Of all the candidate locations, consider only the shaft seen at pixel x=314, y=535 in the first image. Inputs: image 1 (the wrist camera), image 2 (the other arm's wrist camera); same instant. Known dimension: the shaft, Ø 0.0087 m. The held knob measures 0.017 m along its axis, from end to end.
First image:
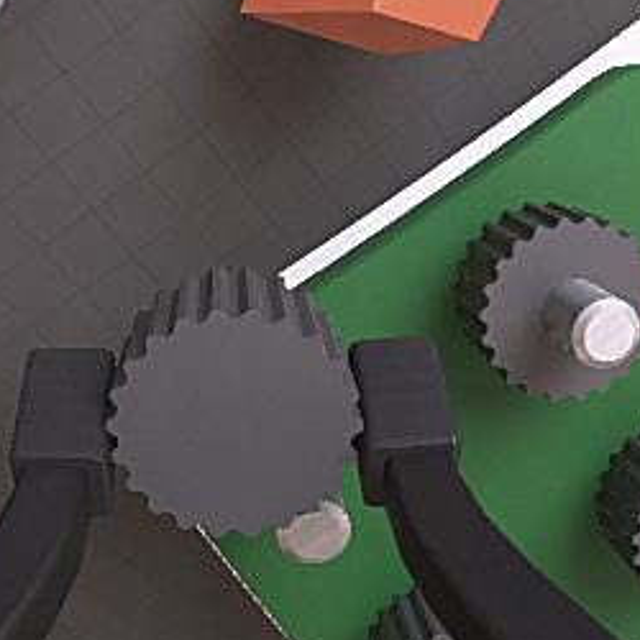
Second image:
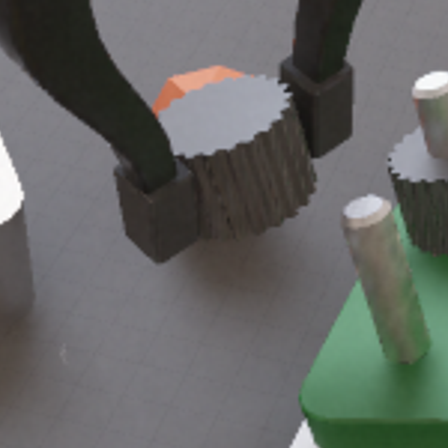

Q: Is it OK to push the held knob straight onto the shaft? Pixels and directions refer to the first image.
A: No. Swing the held knob's rear end 3° closer to the camera, pivoting on its leading end. Move the held knob 6 mm right and 22 mm farther from the camera. Then guide it straight on.

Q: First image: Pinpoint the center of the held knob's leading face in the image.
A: [232, 371]

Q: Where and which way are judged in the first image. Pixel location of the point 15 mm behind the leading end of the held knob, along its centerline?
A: [234, 421]

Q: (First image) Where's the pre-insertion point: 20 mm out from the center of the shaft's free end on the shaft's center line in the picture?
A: [332, 614]

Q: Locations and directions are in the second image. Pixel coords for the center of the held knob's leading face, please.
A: [247, 198]

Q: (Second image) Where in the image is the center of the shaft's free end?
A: [363, 206]

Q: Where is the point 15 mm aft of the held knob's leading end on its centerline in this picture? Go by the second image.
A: [221, 123]

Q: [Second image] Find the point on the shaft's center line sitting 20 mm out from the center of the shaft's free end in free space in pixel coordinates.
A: [329, 98]

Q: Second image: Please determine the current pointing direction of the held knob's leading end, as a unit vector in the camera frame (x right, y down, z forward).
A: [0.26, 0.71, 0.65]

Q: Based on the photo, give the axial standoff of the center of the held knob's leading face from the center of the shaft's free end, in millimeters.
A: 1 mm

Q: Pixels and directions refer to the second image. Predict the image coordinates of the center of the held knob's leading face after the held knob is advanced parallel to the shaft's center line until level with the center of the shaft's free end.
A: [249, 203]

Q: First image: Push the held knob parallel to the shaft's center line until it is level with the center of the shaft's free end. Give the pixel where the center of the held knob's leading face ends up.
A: [232, 369]
